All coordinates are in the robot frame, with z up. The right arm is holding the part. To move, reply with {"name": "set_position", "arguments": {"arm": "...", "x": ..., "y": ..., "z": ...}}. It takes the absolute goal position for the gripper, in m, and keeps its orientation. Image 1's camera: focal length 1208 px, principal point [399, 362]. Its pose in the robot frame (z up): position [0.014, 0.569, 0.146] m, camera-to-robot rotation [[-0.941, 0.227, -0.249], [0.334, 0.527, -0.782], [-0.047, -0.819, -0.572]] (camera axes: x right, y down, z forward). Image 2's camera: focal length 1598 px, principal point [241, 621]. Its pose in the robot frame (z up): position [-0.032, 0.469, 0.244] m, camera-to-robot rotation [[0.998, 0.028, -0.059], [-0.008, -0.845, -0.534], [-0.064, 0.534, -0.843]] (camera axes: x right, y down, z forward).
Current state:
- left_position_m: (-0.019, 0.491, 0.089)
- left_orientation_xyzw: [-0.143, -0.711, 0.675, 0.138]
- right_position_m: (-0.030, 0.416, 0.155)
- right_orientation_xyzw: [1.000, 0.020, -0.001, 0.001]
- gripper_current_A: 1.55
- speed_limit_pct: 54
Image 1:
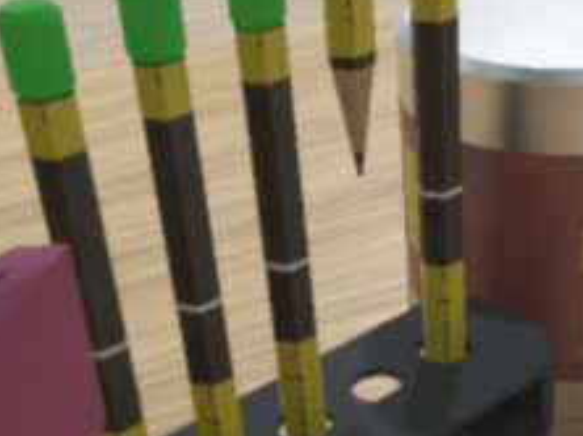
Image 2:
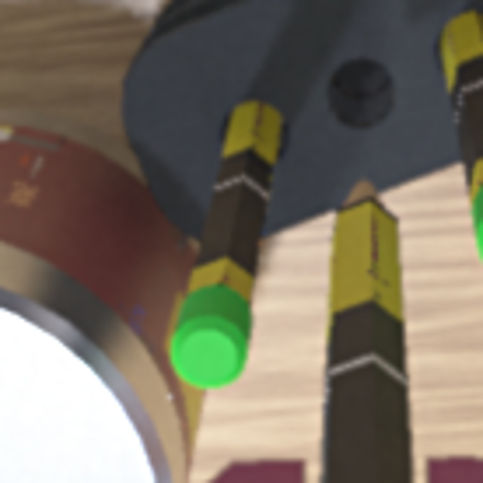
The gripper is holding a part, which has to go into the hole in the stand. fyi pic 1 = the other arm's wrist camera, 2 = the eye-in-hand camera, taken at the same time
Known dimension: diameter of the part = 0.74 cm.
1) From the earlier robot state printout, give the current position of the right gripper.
(-0.030, 0.416, 0.155)
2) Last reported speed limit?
54%
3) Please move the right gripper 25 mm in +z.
{"name": "set_position", "arguments": {"arm": "right", "x": -0.030, "y": 0.416, "z": 0.180}}
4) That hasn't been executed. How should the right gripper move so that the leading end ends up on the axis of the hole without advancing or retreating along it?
{"name": "set_position", "arguments": {"arm": "right", "x": -0.030, "y": 0.416, "z": 0.155}}
